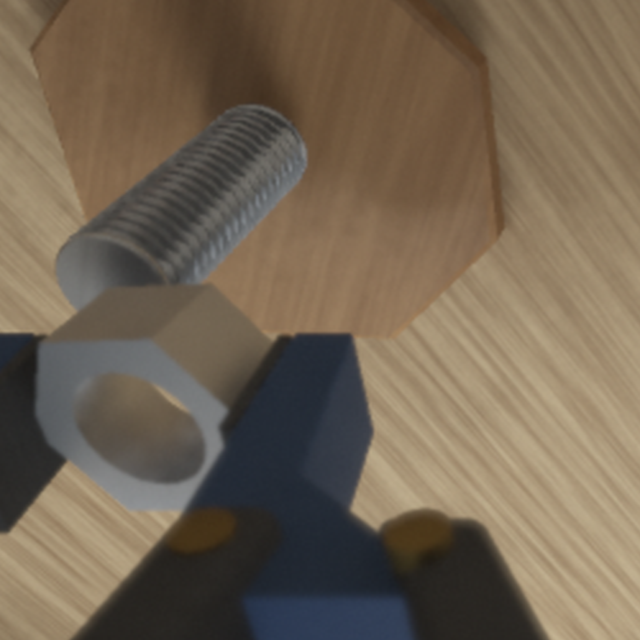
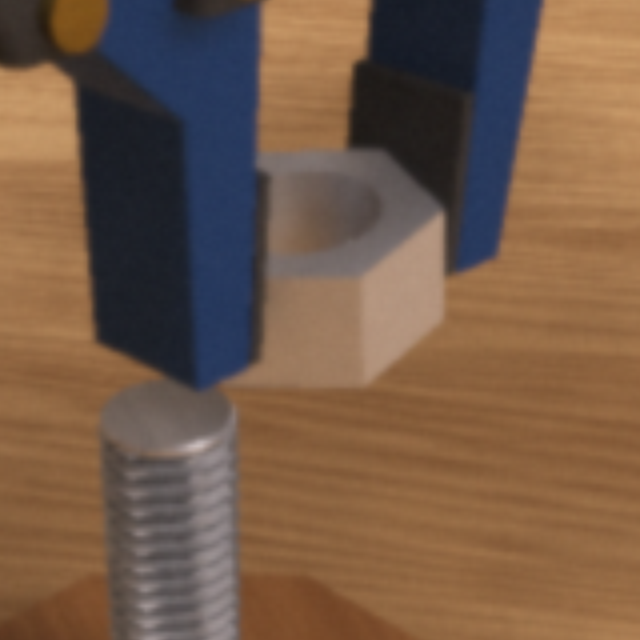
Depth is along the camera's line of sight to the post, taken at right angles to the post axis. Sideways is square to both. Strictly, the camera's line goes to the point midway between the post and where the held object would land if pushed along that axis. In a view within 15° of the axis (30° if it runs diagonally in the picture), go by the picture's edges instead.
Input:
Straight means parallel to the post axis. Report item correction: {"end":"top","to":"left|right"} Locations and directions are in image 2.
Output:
{"end":"top","to":"right"}
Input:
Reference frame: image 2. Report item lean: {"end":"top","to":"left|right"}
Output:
{"end":"top","to":"left"}
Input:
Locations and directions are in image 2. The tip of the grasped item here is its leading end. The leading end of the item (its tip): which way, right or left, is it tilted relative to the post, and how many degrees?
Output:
Right, 3°
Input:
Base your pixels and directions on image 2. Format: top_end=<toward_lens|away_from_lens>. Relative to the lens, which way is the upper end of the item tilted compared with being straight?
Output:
top_end=toward_lens
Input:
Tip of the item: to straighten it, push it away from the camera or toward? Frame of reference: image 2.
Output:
Toward
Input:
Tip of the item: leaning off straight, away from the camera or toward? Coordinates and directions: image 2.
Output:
Away
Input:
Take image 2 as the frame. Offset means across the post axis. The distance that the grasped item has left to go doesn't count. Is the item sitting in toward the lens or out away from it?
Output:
out
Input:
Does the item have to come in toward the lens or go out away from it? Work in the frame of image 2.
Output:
in
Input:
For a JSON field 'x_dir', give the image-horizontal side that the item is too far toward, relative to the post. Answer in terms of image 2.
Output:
right
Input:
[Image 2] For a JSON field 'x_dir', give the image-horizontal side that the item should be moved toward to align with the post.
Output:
left
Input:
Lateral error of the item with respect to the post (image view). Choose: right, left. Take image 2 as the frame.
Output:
Right
